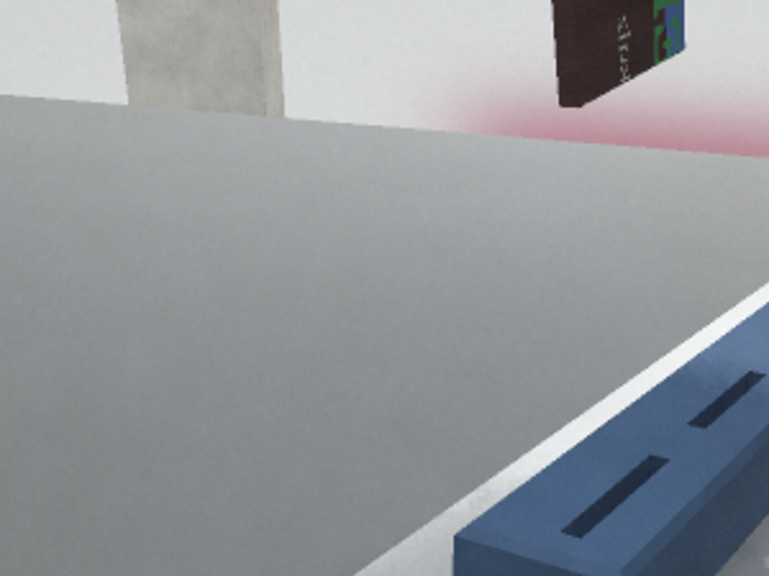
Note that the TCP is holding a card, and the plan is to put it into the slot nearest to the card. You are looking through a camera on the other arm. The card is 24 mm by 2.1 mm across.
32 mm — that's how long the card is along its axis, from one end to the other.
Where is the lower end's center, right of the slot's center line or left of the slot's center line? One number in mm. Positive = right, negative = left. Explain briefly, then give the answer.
Lower end at [626, 77], slot at [618, 493]
Gap along the axis ≈ 44.0 mm
Pushed straight in, it lands at [594, 493]
Its miss has a component of 24.3 px left
Scale that way ≈ 8.7 px/mm
Offset = 24.3 / 8.7 = 2.8 mm
Answer: -2.8
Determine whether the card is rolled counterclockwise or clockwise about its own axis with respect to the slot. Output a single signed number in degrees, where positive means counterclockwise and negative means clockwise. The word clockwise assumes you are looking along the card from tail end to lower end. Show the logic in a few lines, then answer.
Across its lower end, its midline runs from [616, 77] to [636, 77]
Matched to the slot, that would run from [616, 77] to [636, 77]
So it's rolled about 0°
Answer: 0
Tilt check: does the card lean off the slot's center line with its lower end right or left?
right
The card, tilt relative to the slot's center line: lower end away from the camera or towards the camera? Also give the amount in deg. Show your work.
If it were straight, the card would be seen about 83° from end-on
It's seen about 79° from end-on
Its tail end leans 83 - 79 = 4° towards the camera, so its lower end points away from the camera
Answer: away, 4°
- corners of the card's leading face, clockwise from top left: [559, 108], [666, 50], [685, 50], [580, 108]
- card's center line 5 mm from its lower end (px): [624, 19]
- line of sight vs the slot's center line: 64°
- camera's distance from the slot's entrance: 13.7 cm
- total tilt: 8°
